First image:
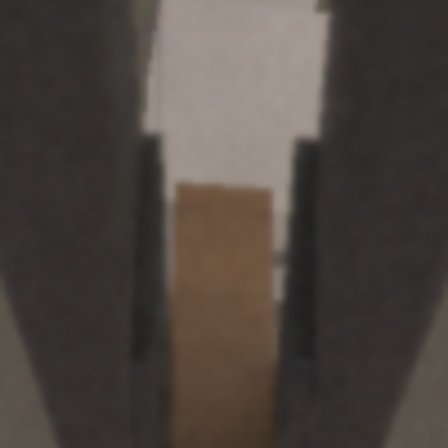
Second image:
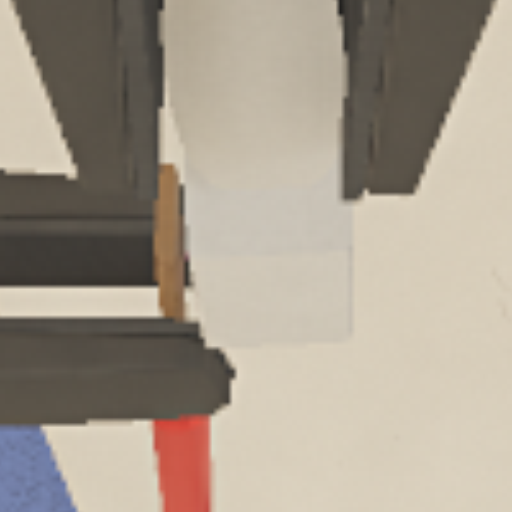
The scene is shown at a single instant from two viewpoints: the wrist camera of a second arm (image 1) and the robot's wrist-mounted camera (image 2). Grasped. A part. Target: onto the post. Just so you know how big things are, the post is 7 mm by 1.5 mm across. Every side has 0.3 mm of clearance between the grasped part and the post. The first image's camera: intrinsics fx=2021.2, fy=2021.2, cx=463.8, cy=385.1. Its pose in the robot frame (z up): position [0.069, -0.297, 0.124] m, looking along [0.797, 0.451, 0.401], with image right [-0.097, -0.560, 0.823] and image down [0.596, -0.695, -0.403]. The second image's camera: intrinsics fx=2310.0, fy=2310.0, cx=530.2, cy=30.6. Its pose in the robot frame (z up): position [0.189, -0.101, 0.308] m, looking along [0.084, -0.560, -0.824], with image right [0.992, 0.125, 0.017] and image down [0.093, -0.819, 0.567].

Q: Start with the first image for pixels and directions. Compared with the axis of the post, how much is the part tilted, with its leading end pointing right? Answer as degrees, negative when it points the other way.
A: -1
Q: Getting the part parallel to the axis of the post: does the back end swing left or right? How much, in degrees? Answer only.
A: left, 1°
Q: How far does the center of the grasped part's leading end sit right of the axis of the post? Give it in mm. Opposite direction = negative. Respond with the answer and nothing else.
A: 2
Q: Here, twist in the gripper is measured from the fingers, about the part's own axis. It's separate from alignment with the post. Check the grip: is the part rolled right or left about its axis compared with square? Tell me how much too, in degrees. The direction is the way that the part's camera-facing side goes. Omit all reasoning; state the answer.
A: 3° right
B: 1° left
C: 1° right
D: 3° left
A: A
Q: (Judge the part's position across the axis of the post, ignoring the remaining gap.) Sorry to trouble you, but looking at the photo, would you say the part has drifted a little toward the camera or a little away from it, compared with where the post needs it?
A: away
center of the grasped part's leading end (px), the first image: (251, 257)
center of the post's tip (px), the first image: (223, 191)
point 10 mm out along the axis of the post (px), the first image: (224, 91)
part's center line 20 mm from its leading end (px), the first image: (255, 61)
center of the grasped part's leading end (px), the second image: (275, 240)
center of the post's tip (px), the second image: (166, 208)
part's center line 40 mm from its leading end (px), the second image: (256, 18)
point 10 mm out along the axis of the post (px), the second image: (162, 159)
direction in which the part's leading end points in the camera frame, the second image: [-0.07, 0.41, 0.91]
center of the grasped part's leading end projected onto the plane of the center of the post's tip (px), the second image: (275, 245)
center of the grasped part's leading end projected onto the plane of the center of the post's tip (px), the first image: (251, 267)
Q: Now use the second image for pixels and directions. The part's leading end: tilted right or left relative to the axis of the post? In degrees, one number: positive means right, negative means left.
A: 3
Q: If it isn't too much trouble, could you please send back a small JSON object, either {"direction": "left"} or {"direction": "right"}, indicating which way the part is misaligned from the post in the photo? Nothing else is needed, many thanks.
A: {"direction": "right"}
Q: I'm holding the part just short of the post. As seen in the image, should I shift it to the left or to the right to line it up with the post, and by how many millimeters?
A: To the left, 8 mm
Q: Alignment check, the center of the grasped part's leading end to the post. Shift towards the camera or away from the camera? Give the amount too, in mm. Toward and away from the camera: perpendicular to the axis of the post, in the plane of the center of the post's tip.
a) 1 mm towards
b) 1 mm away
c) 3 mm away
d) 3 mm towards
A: c
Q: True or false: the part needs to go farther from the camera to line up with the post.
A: True
